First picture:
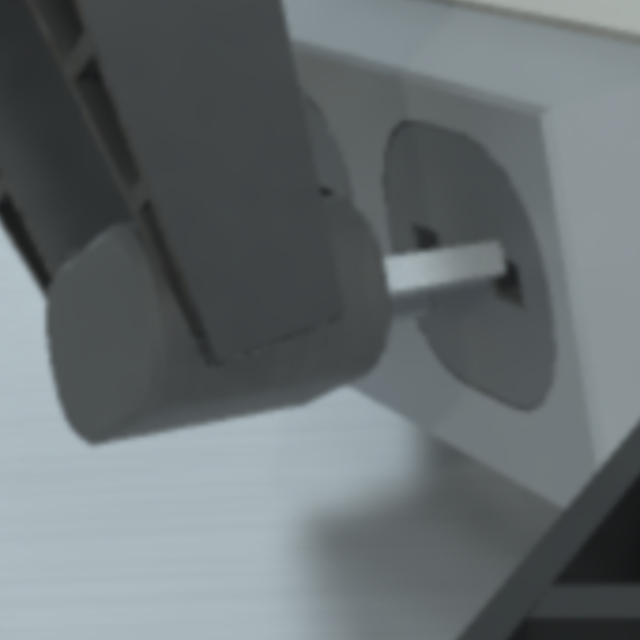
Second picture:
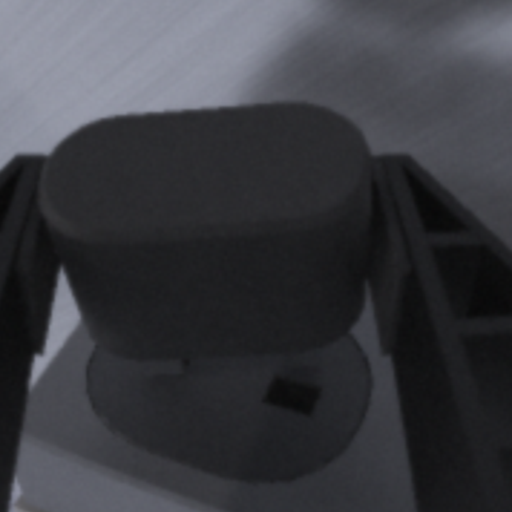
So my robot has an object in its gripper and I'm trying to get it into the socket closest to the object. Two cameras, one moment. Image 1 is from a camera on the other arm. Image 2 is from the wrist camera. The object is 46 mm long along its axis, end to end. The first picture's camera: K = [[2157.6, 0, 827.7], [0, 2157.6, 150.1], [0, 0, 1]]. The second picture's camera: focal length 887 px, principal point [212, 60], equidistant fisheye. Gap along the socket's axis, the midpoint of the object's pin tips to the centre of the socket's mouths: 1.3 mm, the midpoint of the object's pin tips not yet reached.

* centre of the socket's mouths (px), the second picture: [228, 375]
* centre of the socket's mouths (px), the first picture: [464, 263]

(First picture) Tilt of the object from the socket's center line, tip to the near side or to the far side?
far side

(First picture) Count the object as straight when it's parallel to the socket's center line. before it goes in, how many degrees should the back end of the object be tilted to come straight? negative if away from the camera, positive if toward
-3.4°
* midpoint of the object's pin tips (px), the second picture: [233, 361]
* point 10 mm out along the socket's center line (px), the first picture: [394, 285]
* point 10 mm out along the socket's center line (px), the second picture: [227, 335]

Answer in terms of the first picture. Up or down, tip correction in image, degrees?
Up 7.6°

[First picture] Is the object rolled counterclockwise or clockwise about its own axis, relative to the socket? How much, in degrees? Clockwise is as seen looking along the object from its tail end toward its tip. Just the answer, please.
23.7° counterclockwise
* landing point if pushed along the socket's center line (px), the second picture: [233, 366]
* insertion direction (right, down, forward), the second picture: [0.03, 0.85, 0.53]
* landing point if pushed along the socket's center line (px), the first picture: [467, 278]
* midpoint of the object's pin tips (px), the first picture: [458, 280]
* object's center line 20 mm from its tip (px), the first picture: [311, 304]

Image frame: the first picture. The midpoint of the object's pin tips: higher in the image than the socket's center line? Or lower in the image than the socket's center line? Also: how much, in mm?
1.8 mm lower

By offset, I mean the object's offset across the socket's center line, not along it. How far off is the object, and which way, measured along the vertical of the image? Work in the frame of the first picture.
1.8 mm toward the bottom

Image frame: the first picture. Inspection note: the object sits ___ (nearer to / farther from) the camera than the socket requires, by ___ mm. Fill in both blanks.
Farther from, 0.7 mm

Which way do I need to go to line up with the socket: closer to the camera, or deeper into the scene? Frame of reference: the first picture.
Closer to the camera.
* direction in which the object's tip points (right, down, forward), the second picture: [0.10, 0.77, 0.63]

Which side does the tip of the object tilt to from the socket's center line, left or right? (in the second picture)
right

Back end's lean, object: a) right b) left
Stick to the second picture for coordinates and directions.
b
